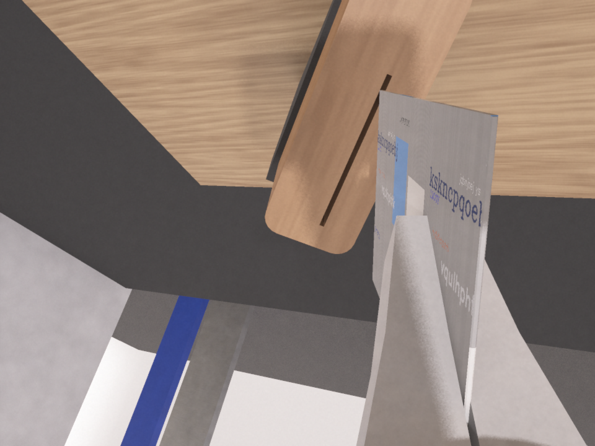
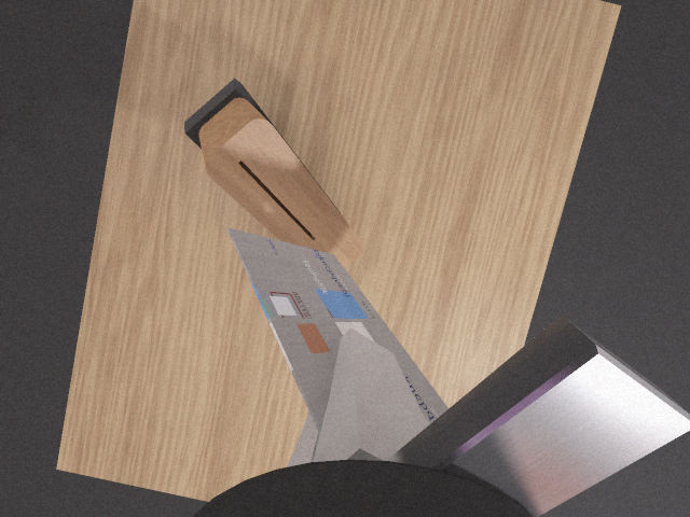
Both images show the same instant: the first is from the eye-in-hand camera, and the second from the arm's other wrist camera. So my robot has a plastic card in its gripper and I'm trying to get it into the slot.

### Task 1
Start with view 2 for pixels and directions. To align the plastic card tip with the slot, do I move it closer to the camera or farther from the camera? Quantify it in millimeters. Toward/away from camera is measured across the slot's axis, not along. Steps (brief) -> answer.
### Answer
View 2: tip at x=289, y=243, slot at x=282, y=206
View 1: tip at x=377, y=189, slot at x=353, y=155
Let g be the gap along the axis, d the offset away from view 2's camera, and s the offset to the right in view 2
s ≈ -5.4 mm
In view 2 it looks 14.5 mm out along the axis: 0.49 g + 0.87 d + 0.03 s = 14.5
In view 1 it looks 10.1 mm out along the axis: 0.33 g - 0.69 d - 0.64 s = 10.1
Solving: g = 25.4 mm, d = 2.5 mm
Answer: Closer, 2.5 mm
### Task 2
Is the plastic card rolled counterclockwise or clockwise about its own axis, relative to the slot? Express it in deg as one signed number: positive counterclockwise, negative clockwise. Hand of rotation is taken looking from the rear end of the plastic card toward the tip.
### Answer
21
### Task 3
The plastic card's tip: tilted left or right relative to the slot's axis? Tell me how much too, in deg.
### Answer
Left, 3 deg
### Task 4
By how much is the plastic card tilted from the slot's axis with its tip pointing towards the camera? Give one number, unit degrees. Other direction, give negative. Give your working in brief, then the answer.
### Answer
Tip at x=289, y=243
30 mm back along its center line: x=322, y=296
If it were straight, that would be at x=313, y=290
The difference has a component of 11.0 px farther from the camera
At about 1.97 px/mm, that's 11.0 / 1.97 = 5.6 mm
Its rear end leans asin(5.6 / 30) = 11° that way, so its tip points closer to the camera
Answer: 11
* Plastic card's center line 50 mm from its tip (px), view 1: x=415, y=242
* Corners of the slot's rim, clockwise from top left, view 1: x=386, y=76, x=391, y=78, x=324, y=225, x=320, y=223
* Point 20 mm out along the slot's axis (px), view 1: x=355, y=177
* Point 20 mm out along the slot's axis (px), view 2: x=294, y=226
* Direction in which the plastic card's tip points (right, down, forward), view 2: [-0.50, -0.65, 0.57]
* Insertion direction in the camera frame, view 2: [-0.41, -0.56, 0.72]
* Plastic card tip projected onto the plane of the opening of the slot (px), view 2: x=274, y=215
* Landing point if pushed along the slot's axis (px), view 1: x=371, y=158
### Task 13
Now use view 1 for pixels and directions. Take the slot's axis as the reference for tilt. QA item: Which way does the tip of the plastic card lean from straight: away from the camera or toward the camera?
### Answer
The tip leans 10° away from the camera.
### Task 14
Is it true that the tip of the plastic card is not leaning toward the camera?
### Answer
Yes
